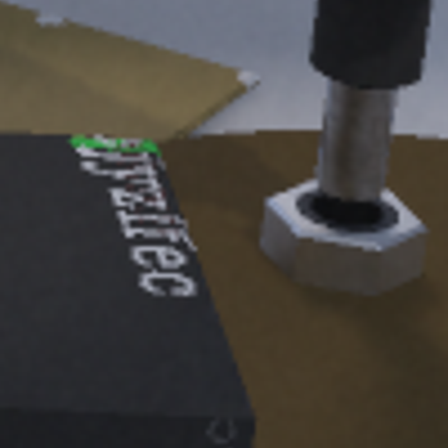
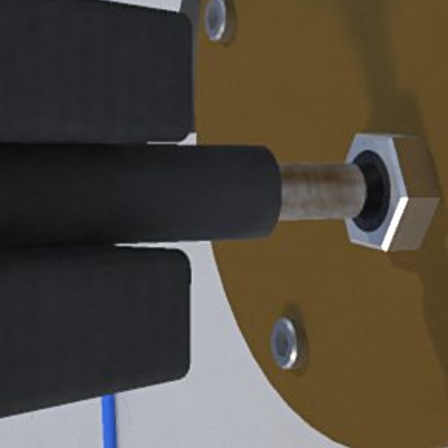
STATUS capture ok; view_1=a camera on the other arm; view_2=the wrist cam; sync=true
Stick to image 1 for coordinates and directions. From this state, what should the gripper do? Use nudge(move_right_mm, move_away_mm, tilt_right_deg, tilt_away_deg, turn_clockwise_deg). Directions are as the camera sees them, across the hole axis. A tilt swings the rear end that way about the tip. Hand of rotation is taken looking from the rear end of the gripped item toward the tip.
nudge(0.1, 0.1, 0, 0, 0)
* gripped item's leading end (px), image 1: (347, 195)
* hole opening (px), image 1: (347, 210)
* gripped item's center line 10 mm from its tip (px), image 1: (363, 78)
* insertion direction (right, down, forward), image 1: [-0.10, 0.96, 0.25]
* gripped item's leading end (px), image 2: (357, 190)
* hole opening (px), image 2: (367, 191)
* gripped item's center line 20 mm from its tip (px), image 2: (171, 193)
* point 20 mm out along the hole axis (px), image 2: (183, 193)
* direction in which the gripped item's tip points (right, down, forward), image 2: [0.82, 0.01, 0.58]
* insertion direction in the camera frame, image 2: [0.82, 0.01, 0.58]
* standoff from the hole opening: 0.0013 m
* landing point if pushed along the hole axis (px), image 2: (368, 190)
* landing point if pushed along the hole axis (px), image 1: (345, 210)

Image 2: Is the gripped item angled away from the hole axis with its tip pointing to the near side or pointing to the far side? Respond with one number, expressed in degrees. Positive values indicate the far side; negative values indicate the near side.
0
